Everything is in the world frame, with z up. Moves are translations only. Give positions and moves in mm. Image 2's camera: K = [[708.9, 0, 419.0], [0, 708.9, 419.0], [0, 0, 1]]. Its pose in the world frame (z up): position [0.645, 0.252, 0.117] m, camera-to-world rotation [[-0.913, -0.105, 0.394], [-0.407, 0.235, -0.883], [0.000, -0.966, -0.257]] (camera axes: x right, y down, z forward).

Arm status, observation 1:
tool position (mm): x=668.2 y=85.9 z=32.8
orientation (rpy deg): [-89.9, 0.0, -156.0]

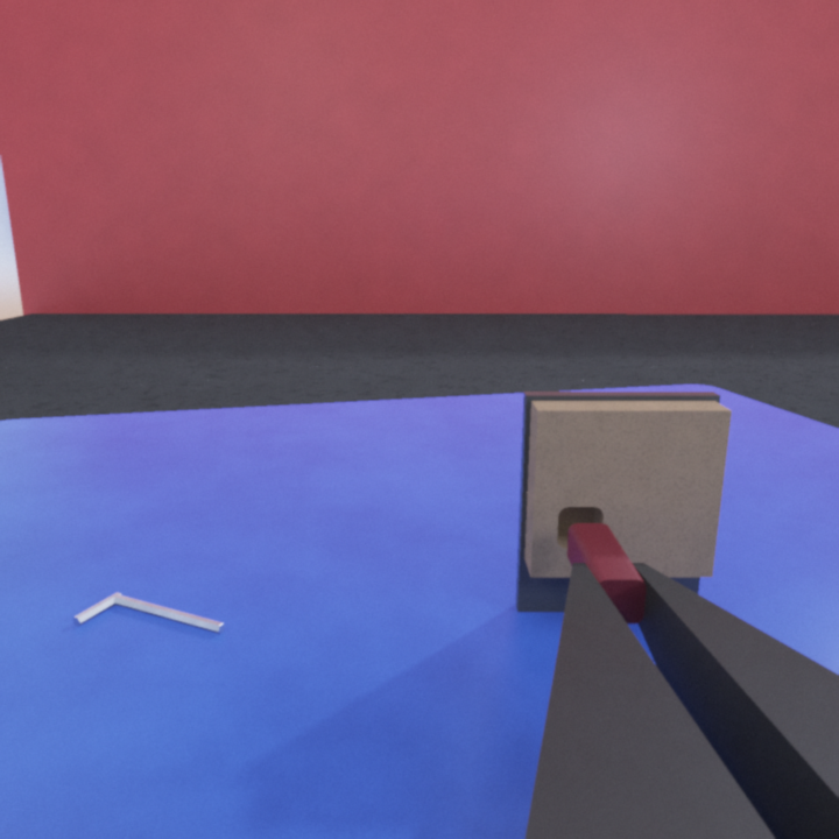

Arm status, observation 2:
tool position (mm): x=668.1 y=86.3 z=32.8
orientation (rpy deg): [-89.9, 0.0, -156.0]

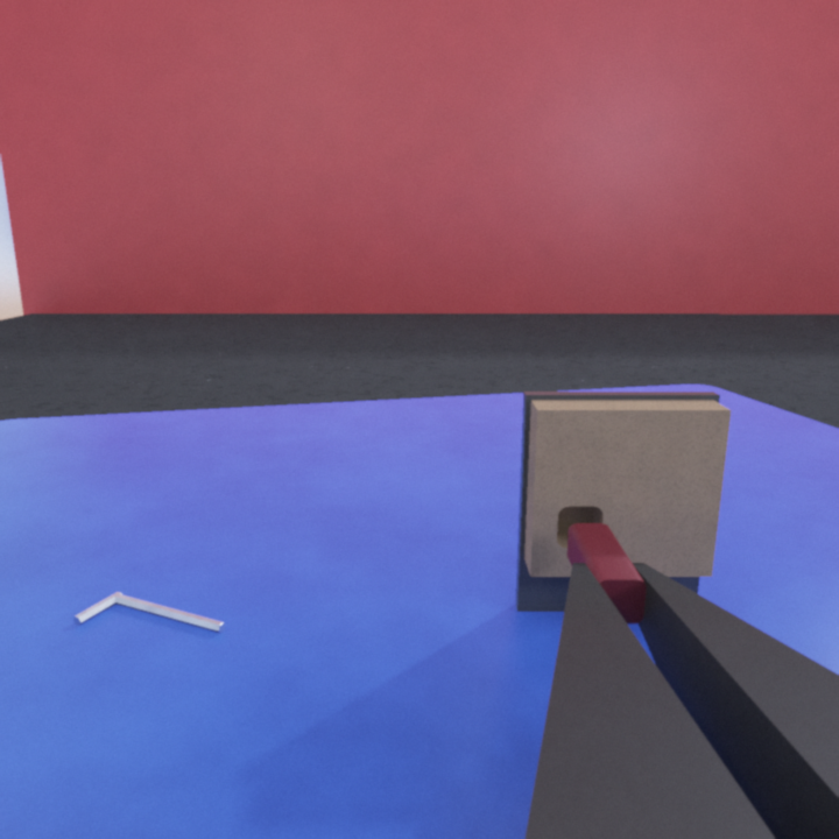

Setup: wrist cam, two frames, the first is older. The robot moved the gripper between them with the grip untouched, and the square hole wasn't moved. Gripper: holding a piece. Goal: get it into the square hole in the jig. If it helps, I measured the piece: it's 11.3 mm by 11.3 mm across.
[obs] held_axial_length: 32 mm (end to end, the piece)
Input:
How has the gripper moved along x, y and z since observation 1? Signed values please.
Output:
x=-0.1 y=0.4 z=0.0

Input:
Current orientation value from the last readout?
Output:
[-89.9, 0.0, -156.0]

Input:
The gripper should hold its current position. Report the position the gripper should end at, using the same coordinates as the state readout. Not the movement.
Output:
x=668.1 y=86.3 z=32.8

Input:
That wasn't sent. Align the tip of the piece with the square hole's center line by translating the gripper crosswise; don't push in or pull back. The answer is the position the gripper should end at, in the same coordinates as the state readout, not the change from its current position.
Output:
x=668.1 y=86.3 z=32.7
